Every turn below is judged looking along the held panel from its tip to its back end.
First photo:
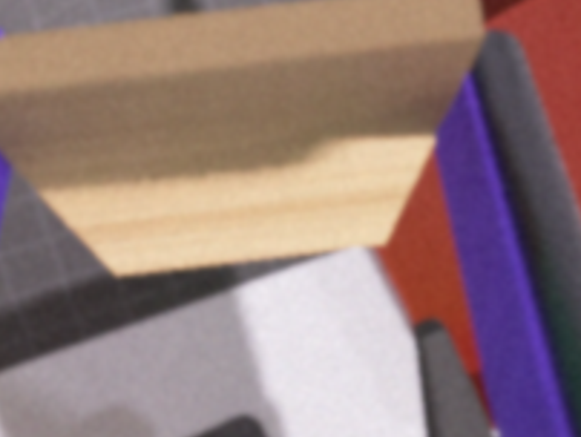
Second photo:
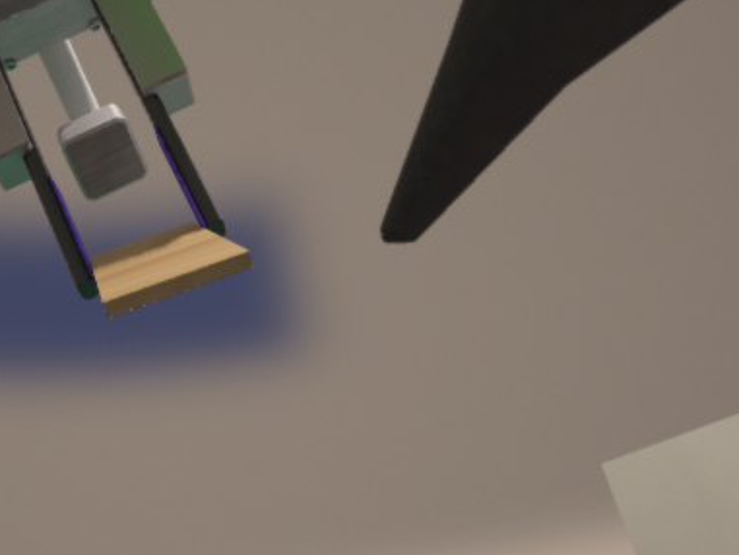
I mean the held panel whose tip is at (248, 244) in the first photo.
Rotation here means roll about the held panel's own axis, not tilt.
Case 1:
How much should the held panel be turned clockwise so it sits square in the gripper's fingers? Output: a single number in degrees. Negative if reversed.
-6
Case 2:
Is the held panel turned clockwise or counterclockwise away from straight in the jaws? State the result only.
clockwise
